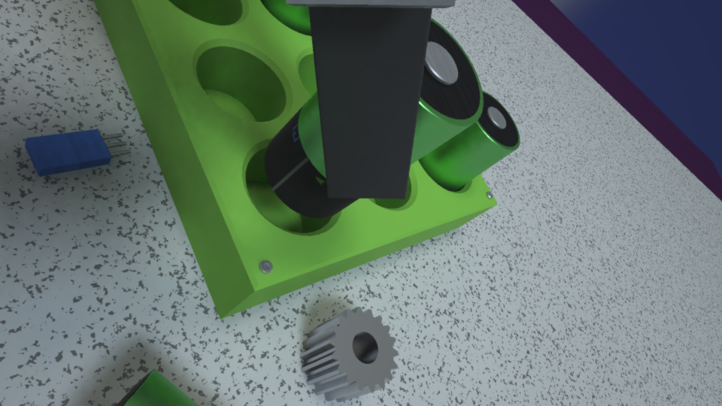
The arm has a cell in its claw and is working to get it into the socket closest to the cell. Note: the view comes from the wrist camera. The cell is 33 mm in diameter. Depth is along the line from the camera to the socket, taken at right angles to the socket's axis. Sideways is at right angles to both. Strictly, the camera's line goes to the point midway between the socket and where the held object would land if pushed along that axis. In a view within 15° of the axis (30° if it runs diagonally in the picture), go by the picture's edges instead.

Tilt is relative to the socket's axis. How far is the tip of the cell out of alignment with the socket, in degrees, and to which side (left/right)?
4 degrees, left
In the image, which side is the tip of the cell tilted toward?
Left
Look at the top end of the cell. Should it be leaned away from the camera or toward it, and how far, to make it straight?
Away from the camera, 4 degrees
